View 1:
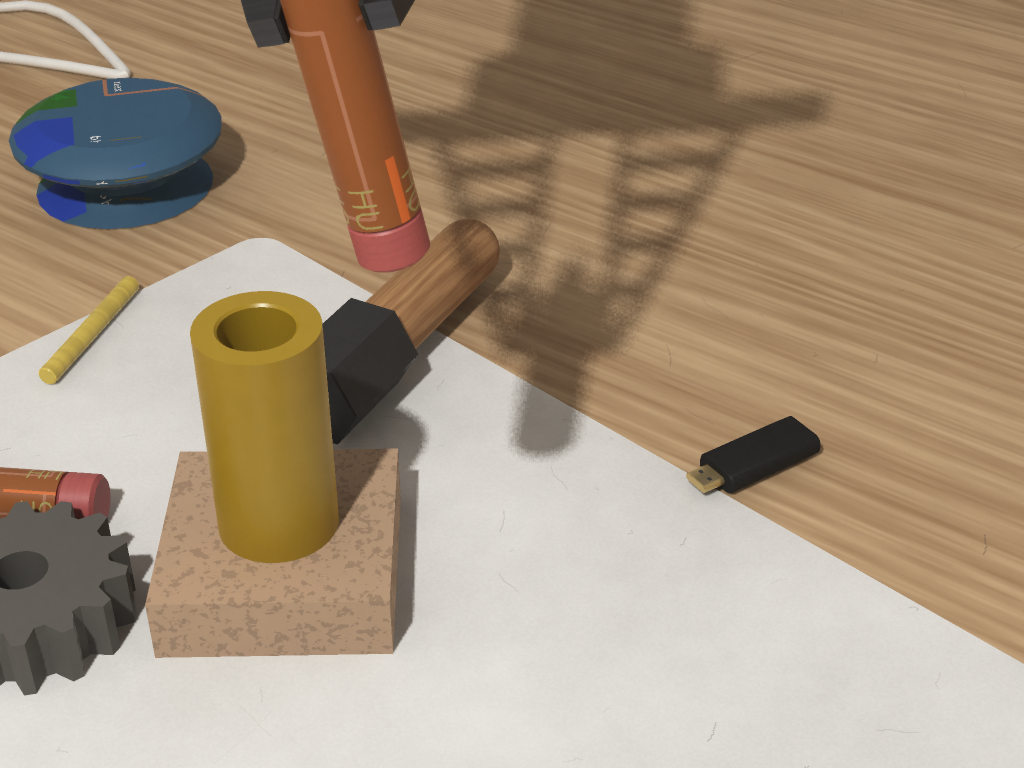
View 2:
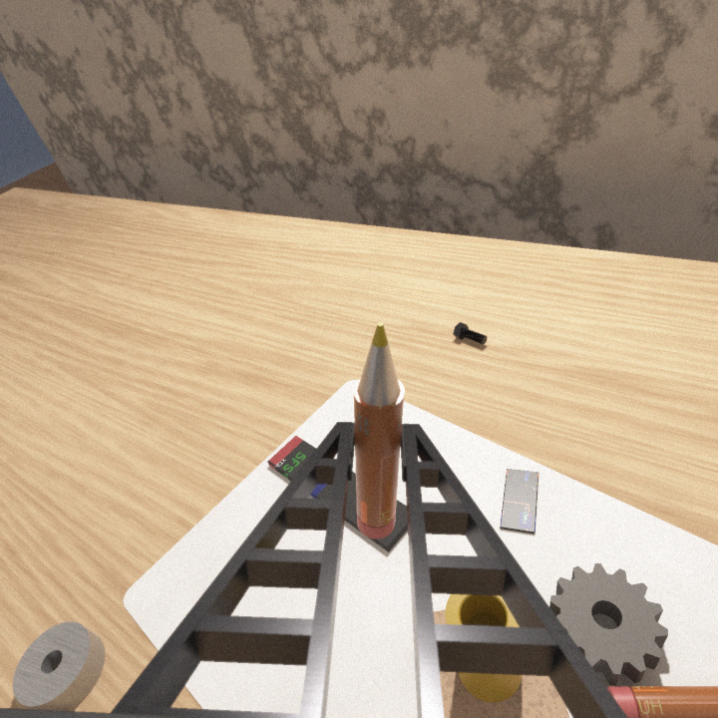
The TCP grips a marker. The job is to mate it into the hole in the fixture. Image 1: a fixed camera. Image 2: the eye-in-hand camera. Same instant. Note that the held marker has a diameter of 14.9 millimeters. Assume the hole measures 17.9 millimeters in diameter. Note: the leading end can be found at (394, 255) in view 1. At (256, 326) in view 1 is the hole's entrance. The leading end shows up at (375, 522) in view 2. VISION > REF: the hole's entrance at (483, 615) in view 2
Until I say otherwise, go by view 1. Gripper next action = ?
Tilt the marker's upper end 11° right and 3° toward the camera, pivoting on its leading end. Shift the marker 30.3 mm left and 30.7 mm away from the camera. Then guide it straight in.
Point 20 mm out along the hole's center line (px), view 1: (247, 251)
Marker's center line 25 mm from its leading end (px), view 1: (363, 143)
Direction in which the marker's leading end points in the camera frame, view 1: [0.20, 0.80, 0.57]
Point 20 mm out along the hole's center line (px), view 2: (480, 593)
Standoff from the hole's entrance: 35.3 mm
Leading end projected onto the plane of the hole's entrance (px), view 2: (391, 565)
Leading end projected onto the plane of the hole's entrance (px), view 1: (402, 396)
